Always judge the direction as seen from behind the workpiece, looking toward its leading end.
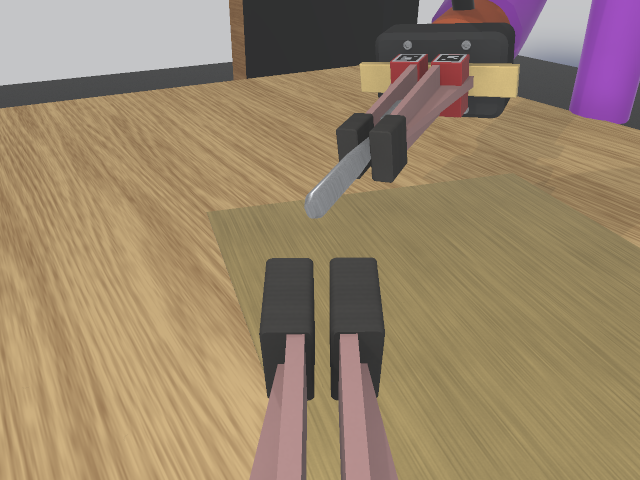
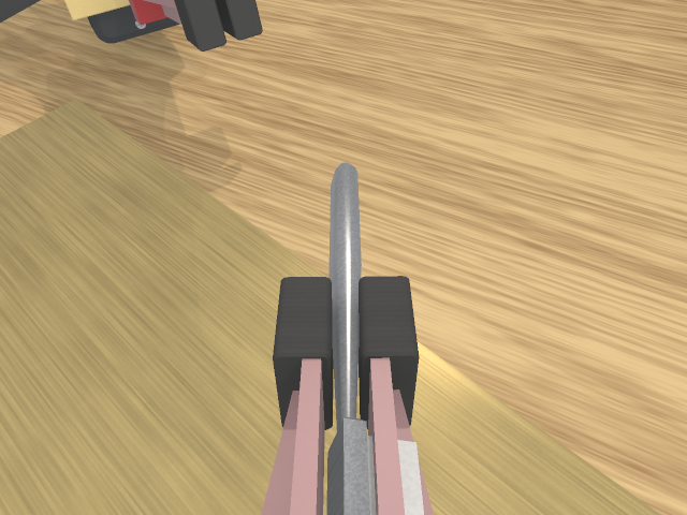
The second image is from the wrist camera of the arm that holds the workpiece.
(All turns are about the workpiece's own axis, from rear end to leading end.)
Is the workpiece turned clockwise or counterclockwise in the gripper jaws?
clockwise
